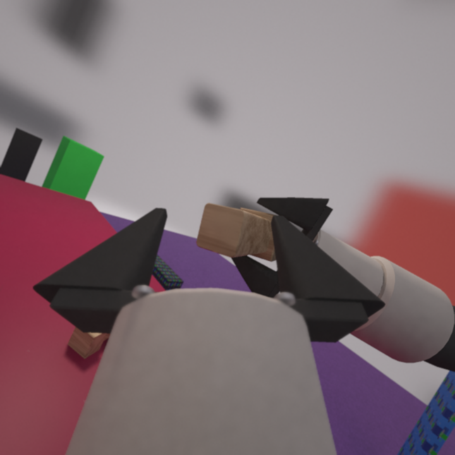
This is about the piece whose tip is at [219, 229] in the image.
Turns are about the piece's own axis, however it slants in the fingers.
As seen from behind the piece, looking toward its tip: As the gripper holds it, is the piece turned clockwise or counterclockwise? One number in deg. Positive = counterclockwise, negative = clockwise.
-17
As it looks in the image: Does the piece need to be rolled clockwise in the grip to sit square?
yes
